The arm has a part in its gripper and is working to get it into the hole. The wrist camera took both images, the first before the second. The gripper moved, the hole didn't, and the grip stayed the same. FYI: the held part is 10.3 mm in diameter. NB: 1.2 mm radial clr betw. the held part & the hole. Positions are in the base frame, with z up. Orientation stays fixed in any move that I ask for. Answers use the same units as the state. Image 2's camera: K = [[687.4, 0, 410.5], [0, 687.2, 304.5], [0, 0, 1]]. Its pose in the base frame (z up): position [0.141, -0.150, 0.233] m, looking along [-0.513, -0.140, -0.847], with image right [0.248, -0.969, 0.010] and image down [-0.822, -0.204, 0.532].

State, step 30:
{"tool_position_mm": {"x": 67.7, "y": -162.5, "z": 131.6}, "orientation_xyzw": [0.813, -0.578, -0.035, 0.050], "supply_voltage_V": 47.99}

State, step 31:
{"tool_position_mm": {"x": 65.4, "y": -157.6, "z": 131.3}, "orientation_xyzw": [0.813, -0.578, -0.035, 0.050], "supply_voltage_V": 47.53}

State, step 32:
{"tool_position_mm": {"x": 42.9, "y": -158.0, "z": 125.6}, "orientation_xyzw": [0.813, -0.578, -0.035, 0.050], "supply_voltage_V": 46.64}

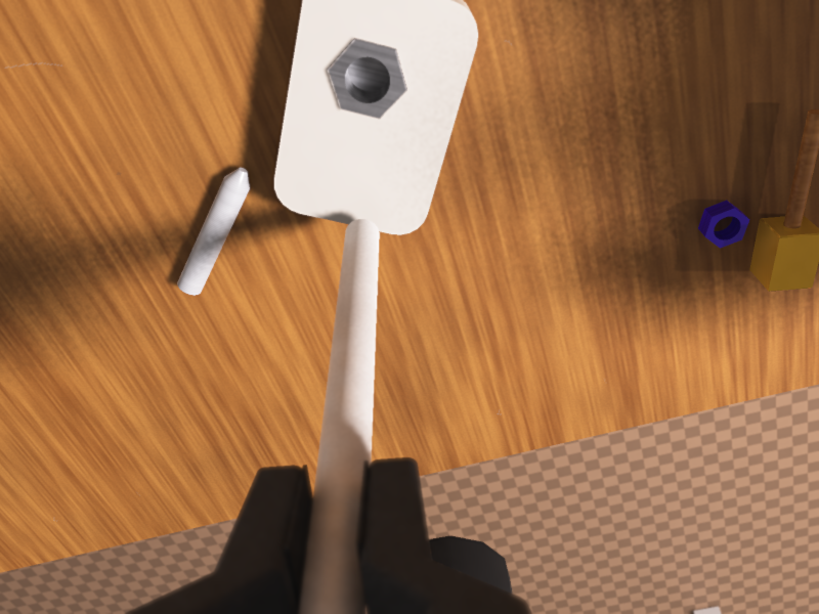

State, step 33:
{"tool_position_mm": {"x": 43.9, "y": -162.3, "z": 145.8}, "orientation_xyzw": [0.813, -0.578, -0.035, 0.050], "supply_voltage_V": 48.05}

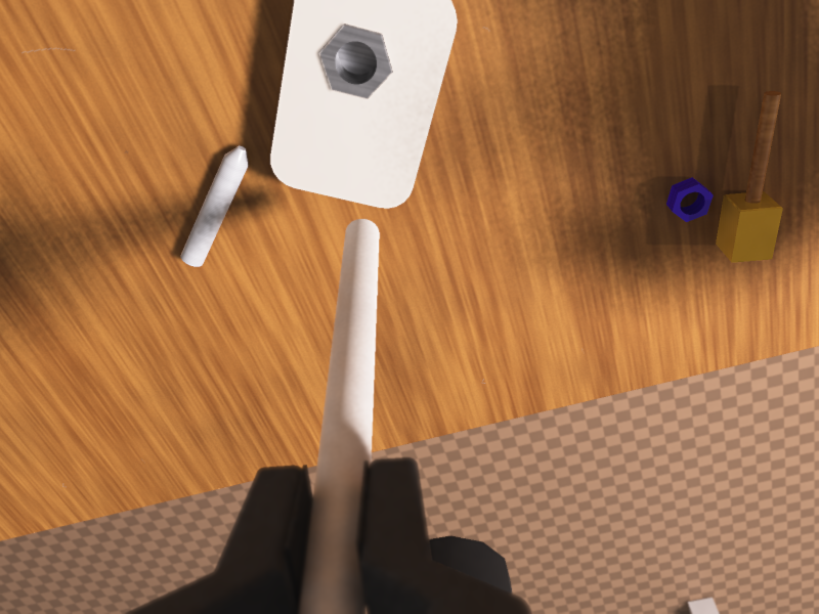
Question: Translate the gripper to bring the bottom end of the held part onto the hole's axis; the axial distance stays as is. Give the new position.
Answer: {"x": 86.3, "y": -149.9, "z": 145.8}
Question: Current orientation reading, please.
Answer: [0.813, -0.578, -0.035, 0.050]
